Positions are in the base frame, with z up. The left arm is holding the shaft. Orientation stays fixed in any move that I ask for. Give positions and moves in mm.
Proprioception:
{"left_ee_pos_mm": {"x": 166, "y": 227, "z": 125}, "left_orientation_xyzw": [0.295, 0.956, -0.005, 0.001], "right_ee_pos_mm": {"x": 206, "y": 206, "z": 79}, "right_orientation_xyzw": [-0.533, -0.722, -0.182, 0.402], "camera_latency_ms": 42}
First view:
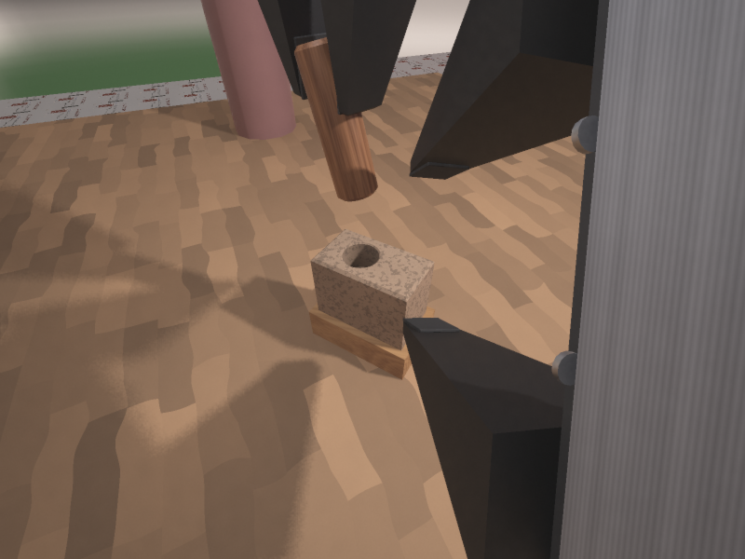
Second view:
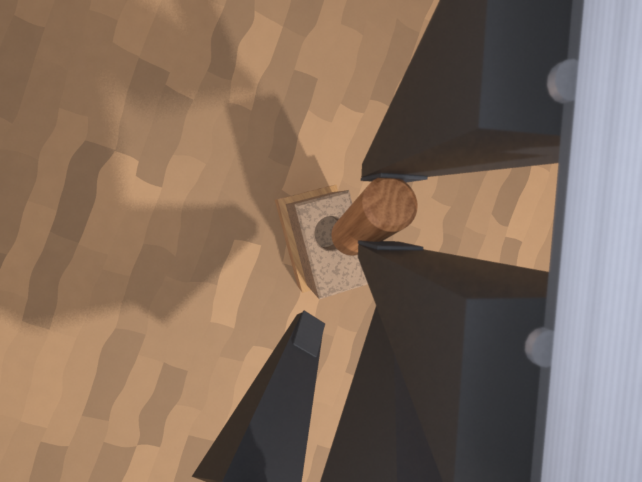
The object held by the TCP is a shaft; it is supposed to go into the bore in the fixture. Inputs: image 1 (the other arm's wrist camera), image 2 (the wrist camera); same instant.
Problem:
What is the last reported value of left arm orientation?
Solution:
[0.295, 0.956, -0.005, 0.001]

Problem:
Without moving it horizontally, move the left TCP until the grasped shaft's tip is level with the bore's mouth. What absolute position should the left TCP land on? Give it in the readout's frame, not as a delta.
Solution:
{"x": 166, "y": 227, "z": 92}
